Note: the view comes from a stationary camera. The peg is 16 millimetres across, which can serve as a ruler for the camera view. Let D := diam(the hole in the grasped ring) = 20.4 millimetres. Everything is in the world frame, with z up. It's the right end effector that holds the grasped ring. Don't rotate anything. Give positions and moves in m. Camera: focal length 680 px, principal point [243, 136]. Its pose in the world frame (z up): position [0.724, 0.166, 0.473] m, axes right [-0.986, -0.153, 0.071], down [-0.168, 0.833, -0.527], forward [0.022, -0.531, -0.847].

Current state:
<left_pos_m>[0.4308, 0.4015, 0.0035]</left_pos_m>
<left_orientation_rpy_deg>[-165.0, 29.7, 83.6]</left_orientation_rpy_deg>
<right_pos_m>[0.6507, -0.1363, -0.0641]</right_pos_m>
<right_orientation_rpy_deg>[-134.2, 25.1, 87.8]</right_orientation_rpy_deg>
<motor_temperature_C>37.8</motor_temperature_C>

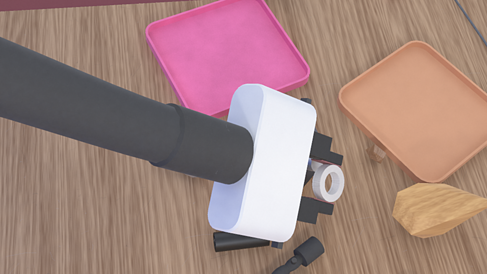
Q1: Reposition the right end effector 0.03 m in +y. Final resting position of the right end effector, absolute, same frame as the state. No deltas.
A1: [0.6507, -0.1063, -0.0641]
